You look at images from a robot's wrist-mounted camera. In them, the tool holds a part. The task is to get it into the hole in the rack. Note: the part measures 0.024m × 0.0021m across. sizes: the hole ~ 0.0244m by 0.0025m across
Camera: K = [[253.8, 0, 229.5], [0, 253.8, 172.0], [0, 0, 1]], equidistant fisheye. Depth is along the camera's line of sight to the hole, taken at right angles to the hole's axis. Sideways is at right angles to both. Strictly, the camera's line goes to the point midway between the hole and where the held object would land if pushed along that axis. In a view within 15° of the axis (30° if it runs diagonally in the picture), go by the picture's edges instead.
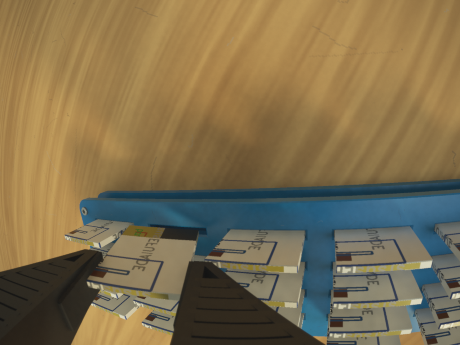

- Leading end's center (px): (163, 230)
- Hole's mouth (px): (175, 230)
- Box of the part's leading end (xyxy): [129, 224, 198, 235]
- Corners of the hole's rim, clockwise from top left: (148, 225), (205, 228), (206, 235), (150, 231)
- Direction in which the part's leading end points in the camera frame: [0.00, -0.25, 0.97]
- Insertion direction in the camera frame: [0.35, -0.20, 0.92]
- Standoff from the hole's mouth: 7 mm
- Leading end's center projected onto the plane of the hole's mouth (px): (174, 222)
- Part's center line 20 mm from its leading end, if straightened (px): (123, 257)
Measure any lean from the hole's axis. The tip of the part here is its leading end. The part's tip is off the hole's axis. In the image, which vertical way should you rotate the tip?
Down
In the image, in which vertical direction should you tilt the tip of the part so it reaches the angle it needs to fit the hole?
Down
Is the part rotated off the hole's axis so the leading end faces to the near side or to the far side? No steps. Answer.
Far side
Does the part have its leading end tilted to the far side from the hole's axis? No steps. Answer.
Yes
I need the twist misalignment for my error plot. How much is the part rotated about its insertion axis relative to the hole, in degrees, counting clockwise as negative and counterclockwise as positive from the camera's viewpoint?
-9°
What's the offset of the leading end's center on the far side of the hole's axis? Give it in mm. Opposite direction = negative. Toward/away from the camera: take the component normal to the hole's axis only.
-2
